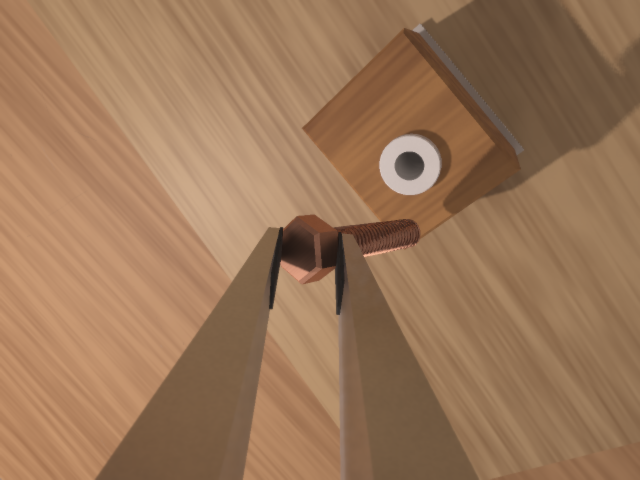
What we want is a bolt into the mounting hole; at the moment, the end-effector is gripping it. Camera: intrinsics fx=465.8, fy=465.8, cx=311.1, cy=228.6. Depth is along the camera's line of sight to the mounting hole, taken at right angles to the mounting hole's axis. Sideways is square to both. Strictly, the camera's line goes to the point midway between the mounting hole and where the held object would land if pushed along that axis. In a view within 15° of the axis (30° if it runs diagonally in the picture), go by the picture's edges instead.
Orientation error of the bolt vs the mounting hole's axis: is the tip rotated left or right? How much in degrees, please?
28° right
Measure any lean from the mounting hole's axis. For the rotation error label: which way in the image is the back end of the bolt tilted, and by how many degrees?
Left, 28°
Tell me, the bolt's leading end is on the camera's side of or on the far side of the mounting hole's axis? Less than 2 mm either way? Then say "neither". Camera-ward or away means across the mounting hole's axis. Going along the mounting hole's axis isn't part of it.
far side
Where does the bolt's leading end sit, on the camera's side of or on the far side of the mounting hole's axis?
far side
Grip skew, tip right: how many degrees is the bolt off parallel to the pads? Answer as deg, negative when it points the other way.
45
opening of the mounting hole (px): (409,166)
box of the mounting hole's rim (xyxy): [394, 151, 424, 180]
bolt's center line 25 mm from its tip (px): (370,239)
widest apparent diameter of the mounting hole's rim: 30 px
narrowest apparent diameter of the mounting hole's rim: 29 px
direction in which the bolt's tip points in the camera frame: [0.71, -0.08, 0.70]
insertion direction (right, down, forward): [0.33, -0.33, 0.88]
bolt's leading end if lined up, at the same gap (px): (403,174)
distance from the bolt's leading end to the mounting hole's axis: 24.2 mm
